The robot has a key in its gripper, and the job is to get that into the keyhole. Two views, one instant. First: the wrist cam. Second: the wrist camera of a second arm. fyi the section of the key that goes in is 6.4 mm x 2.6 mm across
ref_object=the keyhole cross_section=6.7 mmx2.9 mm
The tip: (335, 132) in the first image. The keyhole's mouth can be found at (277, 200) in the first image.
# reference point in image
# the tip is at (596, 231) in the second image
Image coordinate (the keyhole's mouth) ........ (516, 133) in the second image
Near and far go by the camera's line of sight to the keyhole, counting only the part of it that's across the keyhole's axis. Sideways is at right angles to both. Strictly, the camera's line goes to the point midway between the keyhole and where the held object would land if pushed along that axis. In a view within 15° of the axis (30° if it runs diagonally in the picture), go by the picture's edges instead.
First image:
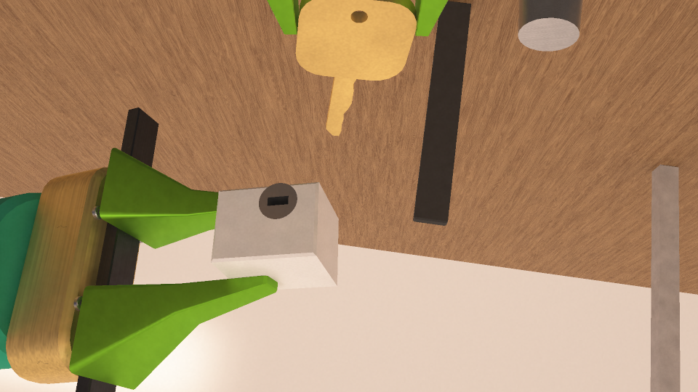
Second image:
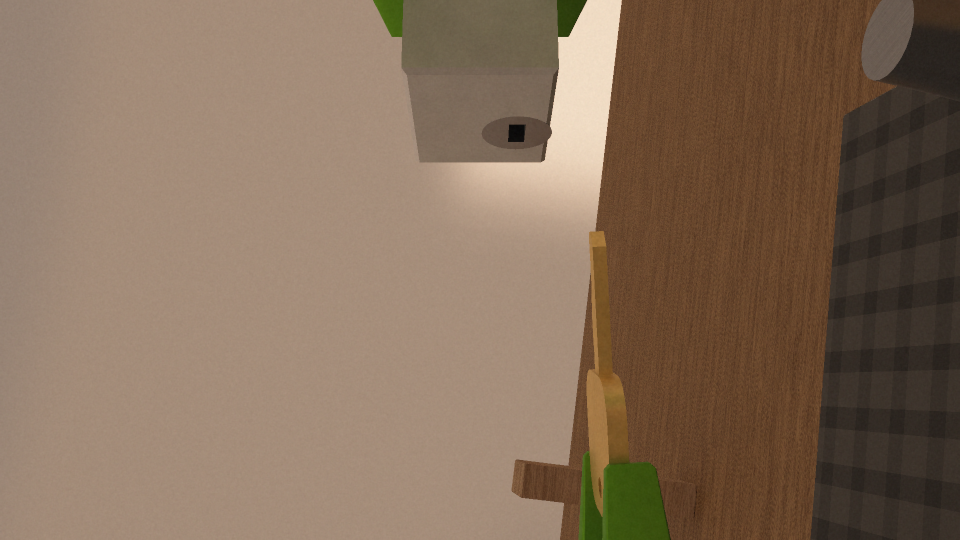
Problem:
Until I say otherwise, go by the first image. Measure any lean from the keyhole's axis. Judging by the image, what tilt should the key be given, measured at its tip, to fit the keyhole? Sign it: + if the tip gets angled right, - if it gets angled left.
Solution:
18.3°
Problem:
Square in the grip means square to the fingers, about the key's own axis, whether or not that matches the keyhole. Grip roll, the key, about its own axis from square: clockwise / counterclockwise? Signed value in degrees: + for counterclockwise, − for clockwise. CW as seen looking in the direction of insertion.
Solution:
0.0
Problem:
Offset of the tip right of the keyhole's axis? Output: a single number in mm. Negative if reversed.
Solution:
+25.5
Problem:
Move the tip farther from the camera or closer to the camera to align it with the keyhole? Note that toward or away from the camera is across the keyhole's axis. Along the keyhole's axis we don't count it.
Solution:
Closer
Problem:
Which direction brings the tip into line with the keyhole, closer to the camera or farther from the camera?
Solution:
Closer
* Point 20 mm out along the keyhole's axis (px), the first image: (256, 170)
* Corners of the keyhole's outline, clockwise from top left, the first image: (267, 197), (288, 195), (288, 204), (267, 205)
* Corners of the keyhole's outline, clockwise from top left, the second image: (509, 124), (525, 124), (524, 141), (507, 141)
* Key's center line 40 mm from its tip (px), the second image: (606, 437)
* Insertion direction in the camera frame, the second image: [0.00, -0.95, 0.31]
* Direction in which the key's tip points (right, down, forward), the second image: [-0.05, -1.00, -0.01]
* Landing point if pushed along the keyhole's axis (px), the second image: (594, 181)
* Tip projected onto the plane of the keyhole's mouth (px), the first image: (343, 149)
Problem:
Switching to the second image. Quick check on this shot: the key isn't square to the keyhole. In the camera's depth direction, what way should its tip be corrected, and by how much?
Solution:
Away from the camera, 19.2°
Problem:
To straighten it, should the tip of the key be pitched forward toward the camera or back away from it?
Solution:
The tip should be pitched back away from the camera.
